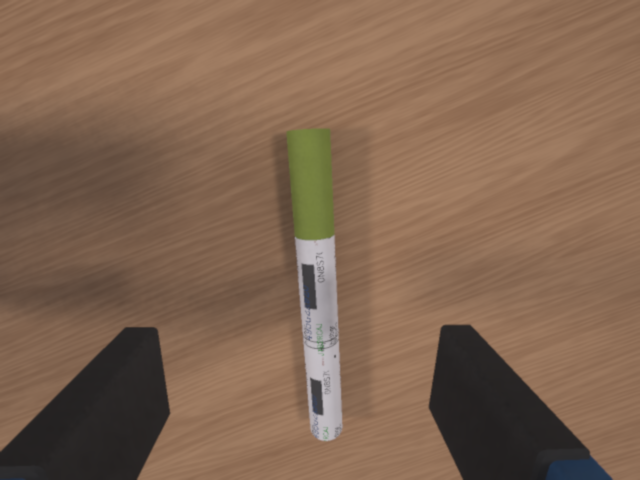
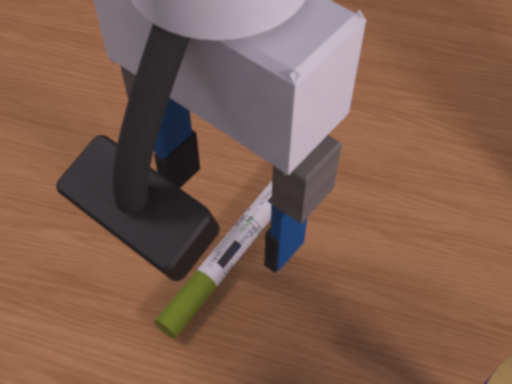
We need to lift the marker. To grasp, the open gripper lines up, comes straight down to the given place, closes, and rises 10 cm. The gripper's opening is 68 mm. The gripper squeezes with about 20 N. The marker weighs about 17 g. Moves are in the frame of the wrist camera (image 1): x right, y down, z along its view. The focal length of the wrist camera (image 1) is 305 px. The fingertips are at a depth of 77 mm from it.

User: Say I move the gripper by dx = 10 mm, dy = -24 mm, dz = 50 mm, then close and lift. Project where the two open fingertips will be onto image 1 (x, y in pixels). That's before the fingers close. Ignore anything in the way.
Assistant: (251, 261) and (412, 261)

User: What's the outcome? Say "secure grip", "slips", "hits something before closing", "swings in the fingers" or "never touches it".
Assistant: secure grip

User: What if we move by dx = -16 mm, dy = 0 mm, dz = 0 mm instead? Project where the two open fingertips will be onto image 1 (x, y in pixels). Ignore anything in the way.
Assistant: (102, 372) and (373, 368)

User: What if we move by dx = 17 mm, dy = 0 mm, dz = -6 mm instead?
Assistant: (226, 383) and (512, 378)
